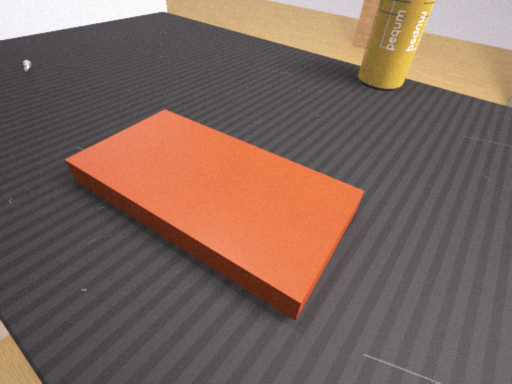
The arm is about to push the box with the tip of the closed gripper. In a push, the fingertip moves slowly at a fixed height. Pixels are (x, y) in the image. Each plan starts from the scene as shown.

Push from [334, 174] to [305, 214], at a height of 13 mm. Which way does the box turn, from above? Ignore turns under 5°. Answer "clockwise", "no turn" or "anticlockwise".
clockwise

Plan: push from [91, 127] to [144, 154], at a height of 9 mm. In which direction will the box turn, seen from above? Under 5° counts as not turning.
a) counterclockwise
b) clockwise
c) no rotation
c

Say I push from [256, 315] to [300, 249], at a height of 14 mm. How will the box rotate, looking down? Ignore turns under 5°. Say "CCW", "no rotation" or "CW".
CCW

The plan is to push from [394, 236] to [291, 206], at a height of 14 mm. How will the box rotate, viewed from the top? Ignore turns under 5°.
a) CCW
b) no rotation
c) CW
b

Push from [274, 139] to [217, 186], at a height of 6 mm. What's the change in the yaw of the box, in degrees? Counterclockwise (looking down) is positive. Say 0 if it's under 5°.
0

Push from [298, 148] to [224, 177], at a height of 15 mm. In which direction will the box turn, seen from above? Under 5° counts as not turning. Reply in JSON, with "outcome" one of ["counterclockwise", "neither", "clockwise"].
{"outcome": "neither"}

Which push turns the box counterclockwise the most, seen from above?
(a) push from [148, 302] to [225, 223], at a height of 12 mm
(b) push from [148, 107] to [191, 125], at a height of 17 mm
(a)
